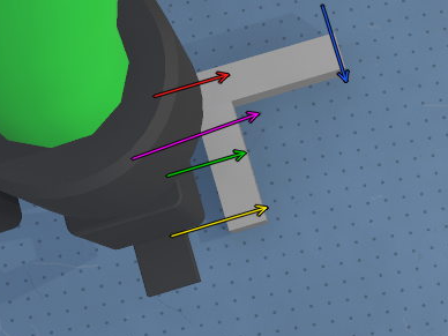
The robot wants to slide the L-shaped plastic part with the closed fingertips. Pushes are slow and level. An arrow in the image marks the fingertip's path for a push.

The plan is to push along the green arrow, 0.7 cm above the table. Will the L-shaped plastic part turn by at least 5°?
Yes.

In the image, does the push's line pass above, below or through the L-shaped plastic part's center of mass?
Below it
